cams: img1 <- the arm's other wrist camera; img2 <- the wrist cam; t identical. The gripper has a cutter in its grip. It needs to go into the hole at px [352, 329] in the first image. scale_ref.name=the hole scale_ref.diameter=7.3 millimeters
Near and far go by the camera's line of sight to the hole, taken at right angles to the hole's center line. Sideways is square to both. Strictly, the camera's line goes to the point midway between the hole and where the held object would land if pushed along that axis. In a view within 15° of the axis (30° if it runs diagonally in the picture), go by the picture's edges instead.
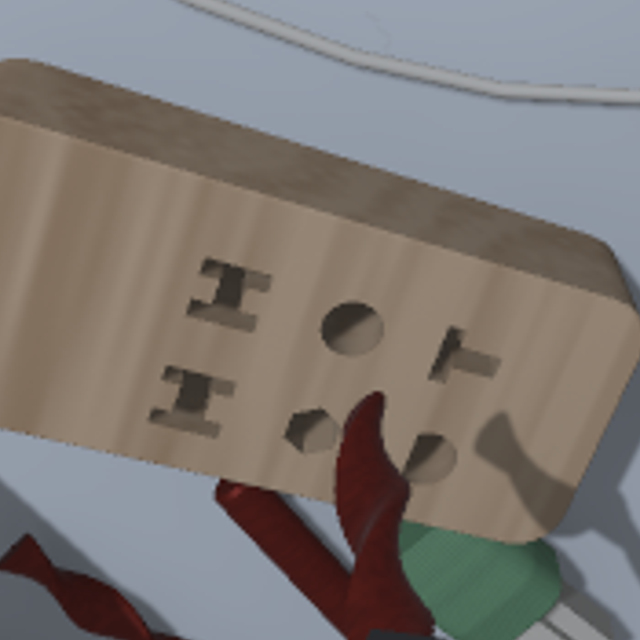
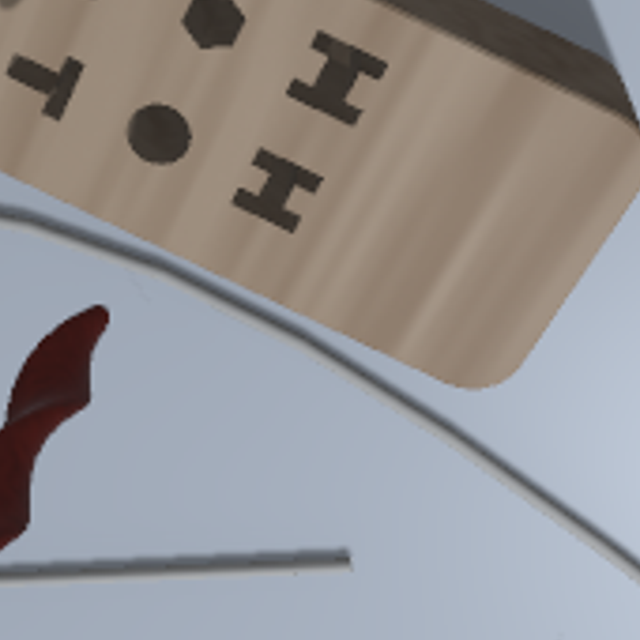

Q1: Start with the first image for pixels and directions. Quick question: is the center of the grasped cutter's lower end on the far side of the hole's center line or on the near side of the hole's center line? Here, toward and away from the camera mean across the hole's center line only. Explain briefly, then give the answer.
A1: The first image: leading end at x=363, y=418, hole at x=352, y=329
The second image: leading end at x=86, y=329, hole at x=158, y=134
Let g be the gap along the axis, d the offset away from the first image's camera, and s the offset to the right in the first image
s ≈ 1.0 mm
In the first image it looks 8.4 mm out along the axis: 0.49 g + 0.87 d - 0.01 s = 8.4
In the second image it looks 19.2 mm out along the axis: 0.43 g - 0.86 d + 0.28 s = 19.2
Solving: g = 29.8 mm, d = -7.1 mm
Answer: near side
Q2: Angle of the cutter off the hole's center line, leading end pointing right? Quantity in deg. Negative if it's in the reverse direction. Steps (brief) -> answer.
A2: Leading end at x=363, y=418
20 mm back along its center line: x=381, y=555
If it were straight, that would be at x=366, y=555
The difference has a component of 14.8 px right
At about 12.59 px/mm, that's 14.8 / 12.59 = 1.2 mm
Its back end leans asin(1.2 / 20) = 3° that way, so its leading end points left
Answer: -3
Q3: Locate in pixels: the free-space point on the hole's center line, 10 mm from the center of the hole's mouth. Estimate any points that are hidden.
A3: x=353, y=374
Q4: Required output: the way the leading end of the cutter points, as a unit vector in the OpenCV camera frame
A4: [-0.24, -0.43, 0.87]
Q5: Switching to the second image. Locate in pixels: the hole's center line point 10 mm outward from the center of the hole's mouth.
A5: x=141, y=172
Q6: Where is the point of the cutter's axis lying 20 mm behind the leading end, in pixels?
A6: x=15, y=457
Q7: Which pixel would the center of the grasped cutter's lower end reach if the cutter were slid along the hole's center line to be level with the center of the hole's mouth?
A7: x=145, y=191
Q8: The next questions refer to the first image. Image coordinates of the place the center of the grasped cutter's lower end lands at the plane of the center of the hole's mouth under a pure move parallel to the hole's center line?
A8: x=360, y=274
